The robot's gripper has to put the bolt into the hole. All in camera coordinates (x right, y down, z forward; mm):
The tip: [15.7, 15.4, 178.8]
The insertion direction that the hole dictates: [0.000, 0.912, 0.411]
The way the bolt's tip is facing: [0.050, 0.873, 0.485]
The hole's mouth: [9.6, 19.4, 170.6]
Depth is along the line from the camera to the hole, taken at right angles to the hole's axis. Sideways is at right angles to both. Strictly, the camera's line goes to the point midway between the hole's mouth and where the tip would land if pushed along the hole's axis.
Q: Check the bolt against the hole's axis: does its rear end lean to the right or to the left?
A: left

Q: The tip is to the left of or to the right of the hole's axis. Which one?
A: right

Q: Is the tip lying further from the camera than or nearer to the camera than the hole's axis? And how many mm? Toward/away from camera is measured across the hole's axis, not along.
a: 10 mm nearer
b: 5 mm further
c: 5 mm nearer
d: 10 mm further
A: d

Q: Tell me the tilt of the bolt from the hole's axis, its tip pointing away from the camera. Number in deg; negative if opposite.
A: 5
